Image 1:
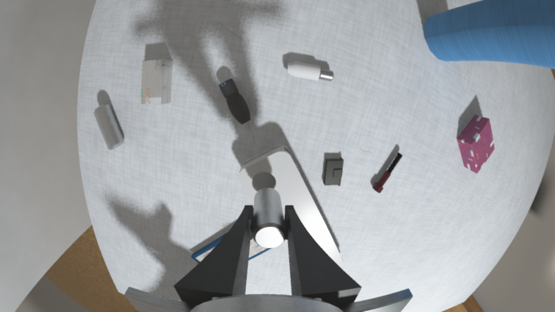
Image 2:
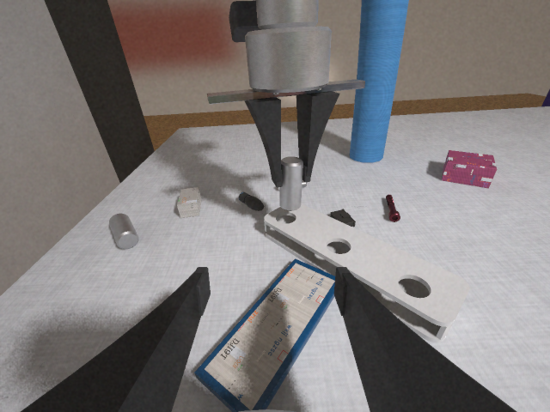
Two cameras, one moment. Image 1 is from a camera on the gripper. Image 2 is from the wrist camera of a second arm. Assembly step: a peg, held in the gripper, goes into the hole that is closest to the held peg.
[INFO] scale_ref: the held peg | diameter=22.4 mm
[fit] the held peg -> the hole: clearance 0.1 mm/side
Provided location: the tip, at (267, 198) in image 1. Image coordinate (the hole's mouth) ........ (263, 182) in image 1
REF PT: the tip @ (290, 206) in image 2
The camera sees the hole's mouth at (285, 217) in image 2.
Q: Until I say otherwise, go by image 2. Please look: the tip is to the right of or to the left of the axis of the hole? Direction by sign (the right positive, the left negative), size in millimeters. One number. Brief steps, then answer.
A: Tip at (290, 206), hole at (285, 217)
Gap along the axis ≈ 17.8 mm
Pushed straight in, it lands at (290, 220)
Its miss has a component of 4.5 px to the right
Scale that way ≈ 0.91 px/mm
Offset = 4.5 / 0.91 = 4.9 mm
So: 4.9
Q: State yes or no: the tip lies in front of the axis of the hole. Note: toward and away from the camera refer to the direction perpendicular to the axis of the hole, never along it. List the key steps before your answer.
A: Image 2: tip at (290, 206), hole at (285, 217)
Image 1: tip at (267, 198), hole at (263, 182)
Let g be the gap along the axis, d the offset away from image 2's camera, and s the offset to the right in image 2
s ≈ 5.0 mm
In image 2 it looks 11.9 mm out along the axis: 0.82 g + 0.57 d - 0.01 s = 11.9
In image 1 it looks 12.8 mm out along the axis: 0.44 g - 0.88 d + 0.2 s = 12.8
Solving: g = 17.7 mm, d = -4.5 mm
So: Yes
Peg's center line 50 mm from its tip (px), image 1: (269, 236)
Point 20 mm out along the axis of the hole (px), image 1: (263, 193)
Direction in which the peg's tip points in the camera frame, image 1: [-0.05, -0.33, 0.94]
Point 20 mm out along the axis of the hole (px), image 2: (285, 202)
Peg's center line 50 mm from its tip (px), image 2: (291, 161)
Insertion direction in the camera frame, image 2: [0.05, 0.85, 0.53]
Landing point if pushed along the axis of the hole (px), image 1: (267, 188)
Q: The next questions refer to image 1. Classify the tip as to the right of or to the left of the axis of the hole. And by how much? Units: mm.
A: Right, 3.7 mm
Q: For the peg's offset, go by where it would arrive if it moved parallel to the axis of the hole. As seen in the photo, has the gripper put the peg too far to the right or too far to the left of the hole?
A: It has put it too far to the right.
